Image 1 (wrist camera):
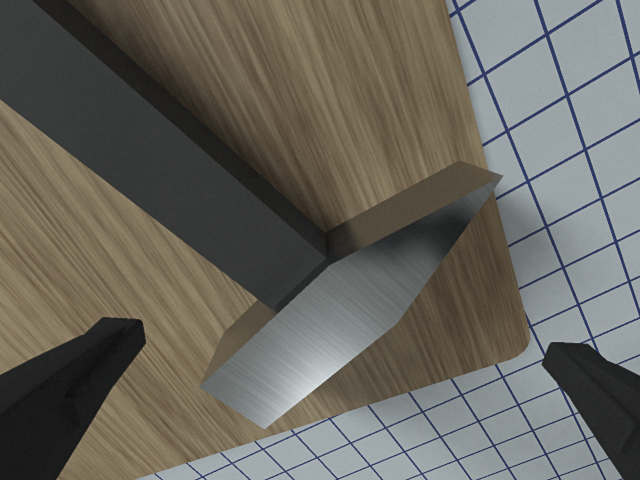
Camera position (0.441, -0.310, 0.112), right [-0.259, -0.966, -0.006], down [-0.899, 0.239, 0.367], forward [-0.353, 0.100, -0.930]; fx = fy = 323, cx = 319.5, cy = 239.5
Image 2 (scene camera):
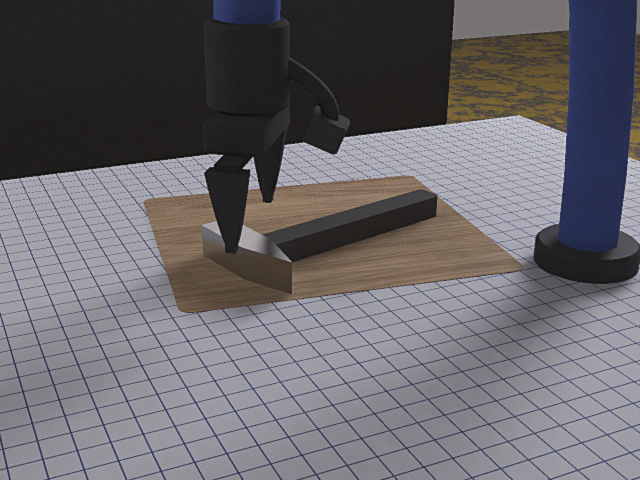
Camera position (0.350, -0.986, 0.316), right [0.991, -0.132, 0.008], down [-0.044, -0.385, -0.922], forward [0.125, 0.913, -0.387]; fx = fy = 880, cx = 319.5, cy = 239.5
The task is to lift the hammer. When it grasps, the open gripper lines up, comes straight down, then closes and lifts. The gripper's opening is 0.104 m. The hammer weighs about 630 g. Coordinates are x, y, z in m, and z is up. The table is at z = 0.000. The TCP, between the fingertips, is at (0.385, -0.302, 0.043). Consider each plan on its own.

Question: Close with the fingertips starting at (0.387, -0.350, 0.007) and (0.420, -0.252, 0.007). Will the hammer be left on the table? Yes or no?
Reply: Yes

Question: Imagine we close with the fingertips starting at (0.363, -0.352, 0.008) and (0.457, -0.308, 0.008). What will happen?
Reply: It swings in the fingers, since they grip too far from its center of mass.

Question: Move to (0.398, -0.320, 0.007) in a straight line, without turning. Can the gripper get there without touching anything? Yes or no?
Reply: No

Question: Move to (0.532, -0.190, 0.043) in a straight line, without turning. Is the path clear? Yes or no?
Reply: Yes

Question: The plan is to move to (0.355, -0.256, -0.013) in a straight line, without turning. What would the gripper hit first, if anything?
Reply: The table

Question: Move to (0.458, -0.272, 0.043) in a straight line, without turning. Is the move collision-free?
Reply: Yes.

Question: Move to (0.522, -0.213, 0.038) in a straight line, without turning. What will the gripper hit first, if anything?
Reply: Nothing
